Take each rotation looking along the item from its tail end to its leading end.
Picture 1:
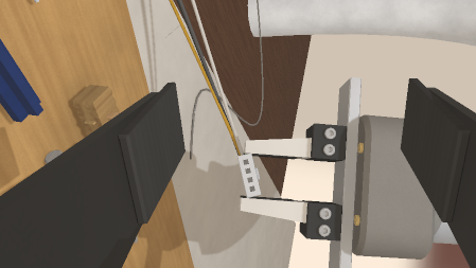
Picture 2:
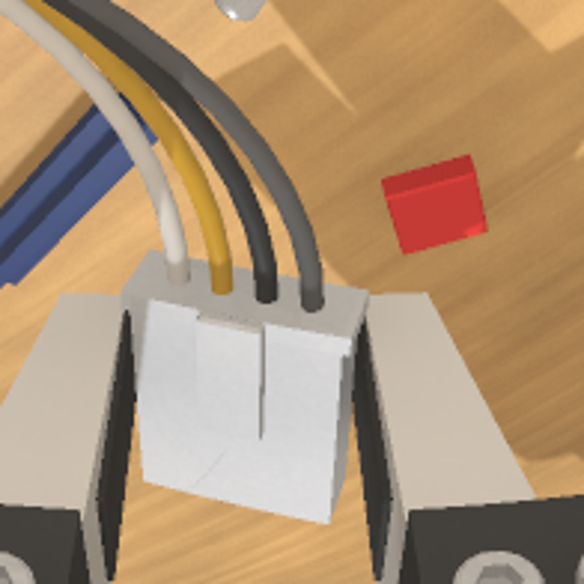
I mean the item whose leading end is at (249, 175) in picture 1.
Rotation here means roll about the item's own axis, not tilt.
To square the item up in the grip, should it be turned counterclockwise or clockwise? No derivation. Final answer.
counterclockwise
